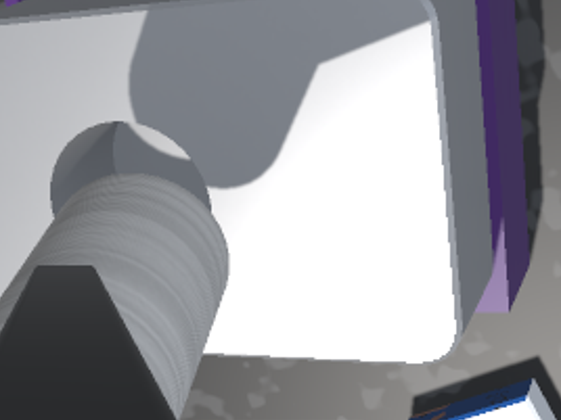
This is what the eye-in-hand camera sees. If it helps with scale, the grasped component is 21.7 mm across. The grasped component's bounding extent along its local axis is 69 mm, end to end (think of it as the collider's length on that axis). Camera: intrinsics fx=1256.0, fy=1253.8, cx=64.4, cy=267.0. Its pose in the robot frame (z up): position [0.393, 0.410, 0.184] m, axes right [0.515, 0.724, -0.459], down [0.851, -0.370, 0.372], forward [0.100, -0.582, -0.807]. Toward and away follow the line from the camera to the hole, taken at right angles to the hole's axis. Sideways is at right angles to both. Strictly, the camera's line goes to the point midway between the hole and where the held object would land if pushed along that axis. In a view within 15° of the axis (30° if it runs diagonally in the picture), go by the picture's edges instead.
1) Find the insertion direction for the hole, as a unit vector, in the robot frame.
[0.00, 0.00, -1.00]

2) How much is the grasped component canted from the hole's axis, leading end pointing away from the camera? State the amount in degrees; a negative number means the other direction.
7

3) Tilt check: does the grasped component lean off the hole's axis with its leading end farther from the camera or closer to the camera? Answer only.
Farther

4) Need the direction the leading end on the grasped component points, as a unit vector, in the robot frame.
[-0.15, -0.14, -0.98]

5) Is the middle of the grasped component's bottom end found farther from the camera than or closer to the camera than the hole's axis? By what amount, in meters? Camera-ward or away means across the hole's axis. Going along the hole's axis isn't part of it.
0.0095 m closer

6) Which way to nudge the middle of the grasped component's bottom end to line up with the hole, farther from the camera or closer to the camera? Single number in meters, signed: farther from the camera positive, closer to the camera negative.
0.0095

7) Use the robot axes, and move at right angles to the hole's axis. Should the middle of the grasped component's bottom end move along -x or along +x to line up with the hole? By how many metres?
0.0037 m -x

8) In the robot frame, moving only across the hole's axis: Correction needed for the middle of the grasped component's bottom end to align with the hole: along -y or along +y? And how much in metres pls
0.0104 m -y

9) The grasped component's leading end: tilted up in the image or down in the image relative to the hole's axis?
Up
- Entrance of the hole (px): [128, 207]
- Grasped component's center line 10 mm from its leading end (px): [119, 294]
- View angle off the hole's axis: 32°
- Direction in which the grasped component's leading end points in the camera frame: [0.27, -0.44, 0.86]
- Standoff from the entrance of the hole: 0.0204 m
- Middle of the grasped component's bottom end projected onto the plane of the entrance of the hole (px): [202, 199]
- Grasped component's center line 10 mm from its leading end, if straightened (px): [102, 288]
